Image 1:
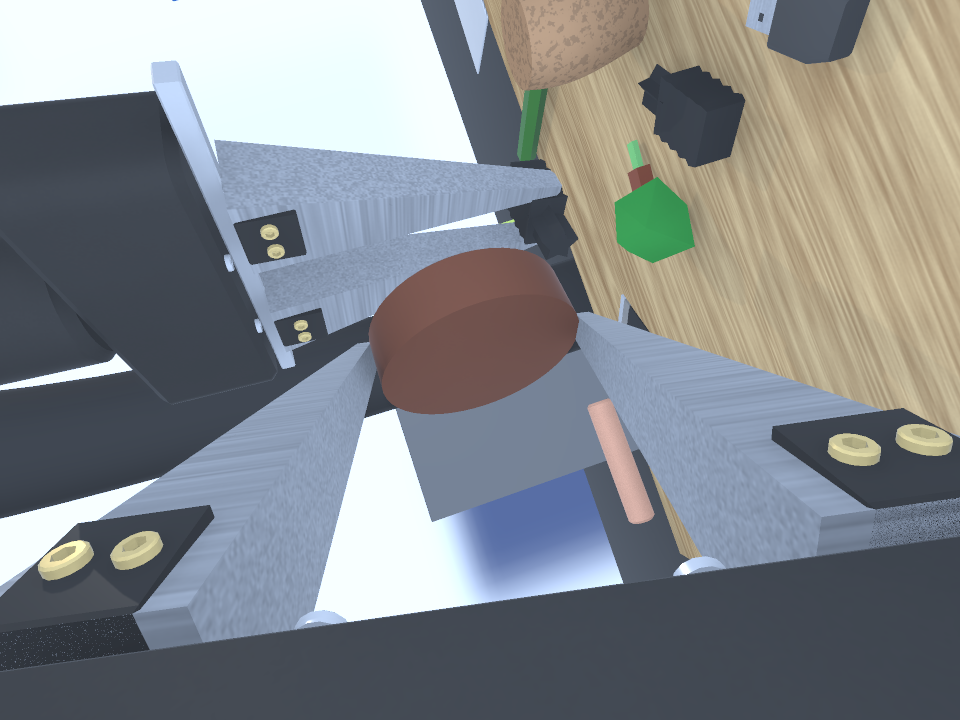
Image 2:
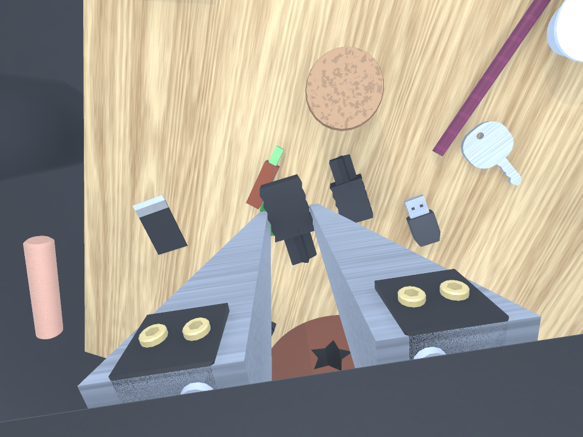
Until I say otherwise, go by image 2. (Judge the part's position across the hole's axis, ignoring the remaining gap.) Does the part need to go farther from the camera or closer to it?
Closer to the camera, by 42 mm.

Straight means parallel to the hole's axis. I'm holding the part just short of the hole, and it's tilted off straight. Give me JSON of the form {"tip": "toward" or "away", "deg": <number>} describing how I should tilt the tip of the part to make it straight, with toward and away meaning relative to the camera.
{"tip": "away", "deg": 3.3}

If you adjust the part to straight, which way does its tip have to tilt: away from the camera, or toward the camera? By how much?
Away from the camera, 3.3 degrees

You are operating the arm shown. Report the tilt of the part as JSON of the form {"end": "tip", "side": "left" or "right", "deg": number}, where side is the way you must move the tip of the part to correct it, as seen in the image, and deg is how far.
{"end": "tip", "side": "left", "deg": 6.3}

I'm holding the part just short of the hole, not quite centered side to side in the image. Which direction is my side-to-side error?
Leftward.

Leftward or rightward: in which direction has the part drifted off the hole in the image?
Leftward

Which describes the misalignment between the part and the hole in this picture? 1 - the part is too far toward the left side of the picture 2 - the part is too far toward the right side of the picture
1
